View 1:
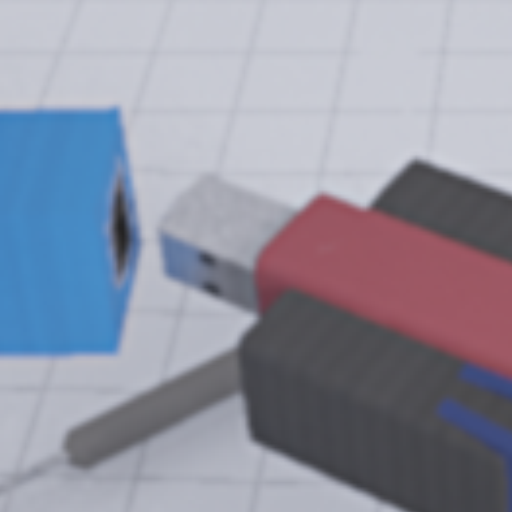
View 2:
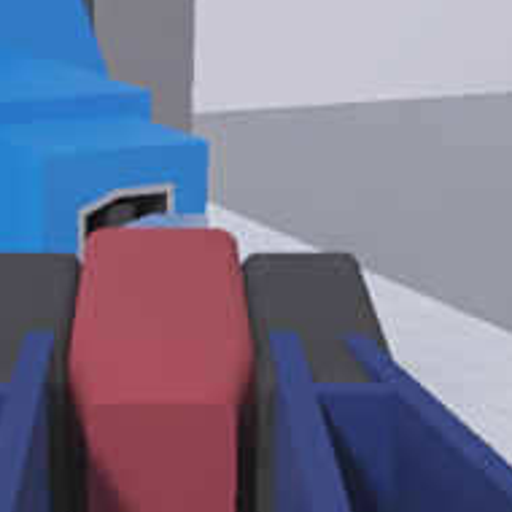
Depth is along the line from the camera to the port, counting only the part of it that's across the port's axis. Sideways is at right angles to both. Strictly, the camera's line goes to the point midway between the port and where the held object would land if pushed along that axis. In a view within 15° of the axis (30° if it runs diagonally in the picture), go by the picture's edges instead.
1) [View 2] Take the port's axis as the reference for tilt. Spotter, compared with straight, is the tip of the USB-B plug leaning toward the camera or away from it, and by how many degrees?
Away from the camera, 27°
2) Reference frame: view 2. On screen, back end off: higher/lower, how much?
Lower, 15°
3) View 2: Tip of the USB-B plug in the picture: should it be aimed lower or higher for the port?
lower
